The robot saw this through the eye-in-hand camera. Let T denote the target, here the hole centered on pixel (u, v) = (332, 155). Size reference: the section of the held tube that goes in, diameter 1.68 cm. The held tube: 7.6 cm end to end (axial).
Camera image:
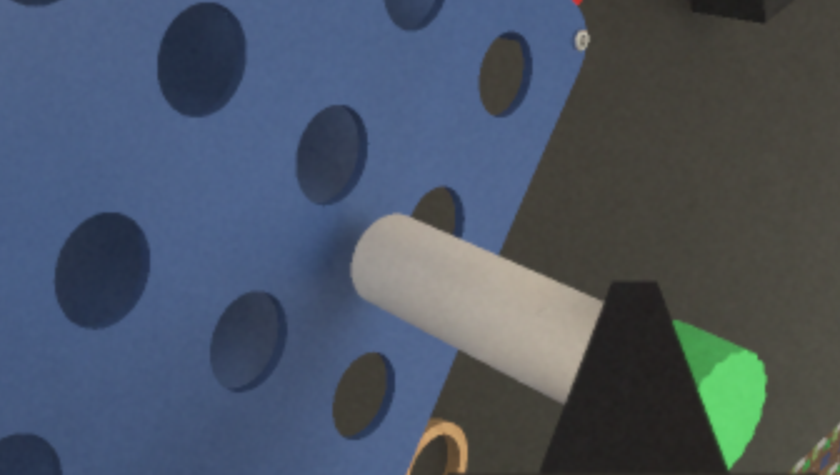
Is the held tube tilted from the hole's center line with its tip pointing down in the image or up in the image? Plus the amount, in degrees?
6 deg up

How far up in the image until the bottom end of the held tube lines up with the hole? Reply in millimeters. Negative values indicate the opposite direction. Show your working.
Tip at (385, 257), hole at (332, 155)
Gap along the axis ≈ 7.5 mm
Pushed straight in, it lands at (355, 248)
Its miss has a component of 83.6 px down in the image
Scale that way ≈ 5.61 px/mm
Offset = 83.6 / 5.61 = 14.9 mm
Answer: 14.9

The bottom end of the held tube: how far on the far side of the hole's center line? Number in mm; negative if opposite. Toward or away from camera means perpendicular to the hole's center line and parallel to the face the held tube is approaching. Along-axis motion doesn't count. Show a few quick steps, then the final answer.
Tip at (385, 257), hole at (332, 155)
Gap along the axis ≈ 7.5 mm
Pushed straight in, it lands at (355, 248)
Its miss has a component of 46.9 px farther from the camera
Scale that way ≈ 3.73 px/mm
Offset = 46.9 / 3.73 = 12.6 mm
Answer: 12.6

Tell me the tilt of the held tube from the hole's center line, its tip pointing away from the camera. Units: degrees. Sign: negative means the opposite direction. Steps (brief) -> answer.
Tip at (385, 257)
50 mm back along its center line: (588, 355)
If it were straight, that would be at (621, 330)
The difference has a component of 20.5 px closer to the camera
At about 3.08 px/mm, that's 20.5 / 3.08 = 6.7 mm
Its tail end leans asin(6.7 / 50) = 8° that way, so its tip points farther from the camera
Answer: 8

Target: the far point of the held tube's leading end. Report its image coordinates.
(414, 265)

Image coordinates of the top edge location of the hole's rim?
(347, 106)

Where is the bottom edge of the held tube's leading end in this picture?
(371, 296)

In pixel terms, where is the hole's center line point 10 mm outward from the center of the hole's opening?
(374, 165)

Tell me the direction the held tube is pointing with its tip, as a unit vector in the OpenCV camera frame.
[-0.75, -0.35, 0.56]
